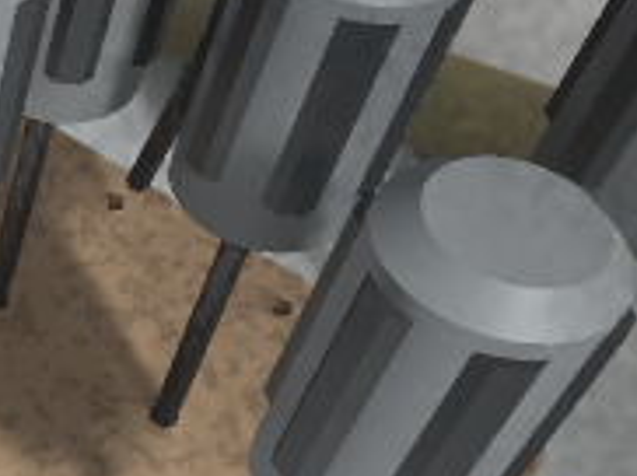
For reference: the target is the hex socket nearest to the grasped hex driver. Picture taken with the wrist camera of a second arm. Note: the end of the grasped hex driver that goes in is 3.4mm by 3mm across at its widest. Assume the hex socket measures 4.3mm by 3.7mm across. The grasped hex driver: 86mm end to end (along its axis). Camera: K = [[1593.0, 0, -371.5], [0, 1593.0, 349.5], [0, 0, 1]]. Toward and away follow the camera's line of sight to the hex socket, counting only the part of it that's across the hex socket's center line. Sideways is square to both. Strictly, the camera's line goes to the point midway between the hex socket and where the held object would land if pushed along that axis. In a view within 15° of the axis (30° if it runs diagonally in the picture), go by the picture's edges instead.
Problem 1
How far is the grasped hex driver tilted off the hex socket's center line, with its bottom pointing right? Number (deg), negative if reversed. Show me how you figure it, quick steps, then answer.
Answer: Bottom at [136, 184]
10 mm back along its center line: [161, 139]
If it were straight, that would be at [153, 134]
The difference has a component of 9.2 px right
At about 7.39 px/mm, that's 9.2 / 7.39 = 1.2 mm
Its top leans asin(1.2 / 10) = 7° that way, so its bottom points left
Final answer: -7
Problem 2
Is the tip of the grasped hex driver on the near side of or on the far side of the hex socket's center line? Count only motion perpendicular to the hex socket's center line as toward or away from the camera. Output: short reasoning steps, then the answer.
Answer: Bottom at [136, 184], hex socket at [111, 201]
Gap along the axis ≈ 8.1 mm
Pushed straight in, it lands at [123, 222]
Its miss has a component of 17.4 px to the near side
Scale that way ≈ 4.71 px/mm
Offset = 17.4 / 4.71 = 3.7 mm
Final answer: Near side
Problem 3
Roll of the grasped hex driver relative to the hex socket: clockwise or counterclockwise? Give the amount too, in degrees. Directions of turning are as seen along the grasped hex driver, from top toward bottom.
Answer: Unclear from this view: probably between 22 degrees clockwise and 29 degrees counterclockwise. I'd look again from closer, or from another side.
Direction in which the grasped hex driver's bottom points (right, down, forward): [-0.09, 0.56, 0.83]
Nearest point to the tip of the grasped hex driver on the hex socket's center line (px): [123, 163]
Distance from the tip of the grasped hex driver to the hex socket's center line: 4.5 mm
